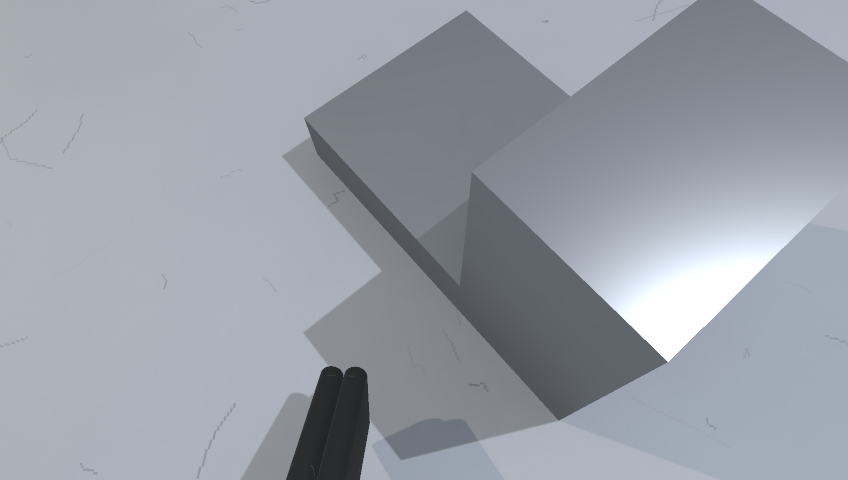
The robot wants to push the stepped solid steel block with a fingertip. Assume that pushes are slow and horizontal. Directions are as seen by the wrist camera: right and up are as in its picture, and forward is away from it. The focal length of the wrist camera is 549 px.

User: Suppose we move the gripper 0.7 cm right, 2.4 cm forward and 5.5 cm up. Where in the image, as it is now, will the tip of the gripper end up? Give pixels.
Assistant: (389, 142)

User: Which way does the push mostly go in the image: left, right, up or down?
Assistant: up

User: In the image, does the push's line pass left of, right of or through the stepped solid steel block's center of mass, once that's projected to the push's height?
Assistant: Left of it

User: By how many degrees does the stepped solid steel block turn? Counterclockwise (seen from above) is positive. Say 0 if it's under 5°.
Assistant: -13

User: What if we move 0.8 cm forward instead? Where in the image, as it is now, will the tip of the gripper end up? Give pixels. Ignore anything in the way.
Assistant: (351, 387)

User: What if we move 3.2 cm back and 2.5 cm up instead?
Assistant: (313, 282)
